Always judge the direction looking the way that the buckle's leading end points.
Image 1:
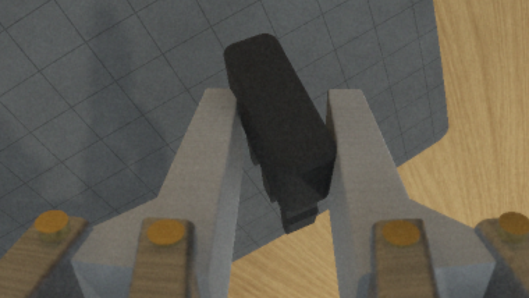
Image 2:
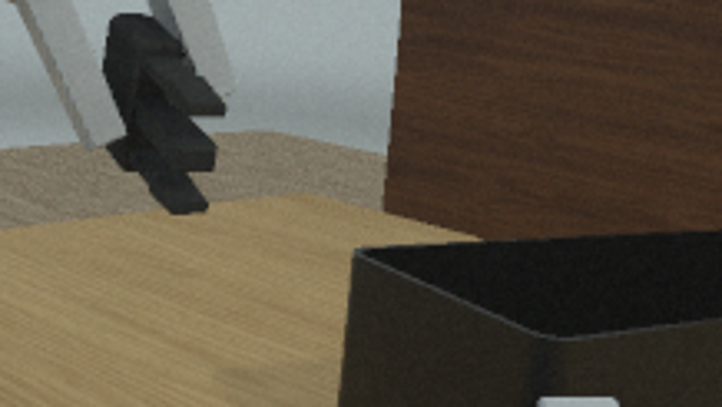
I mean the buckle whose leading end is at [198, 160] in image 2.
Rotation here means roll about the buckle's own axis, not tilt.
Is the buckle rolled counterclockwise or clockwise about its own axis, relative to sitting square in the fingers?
Counterclockwise
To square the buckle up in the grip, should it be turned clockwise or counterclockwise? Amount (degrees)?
Clockwise, 24.1 degrees
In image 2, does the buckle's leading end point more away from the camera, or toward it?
Toward
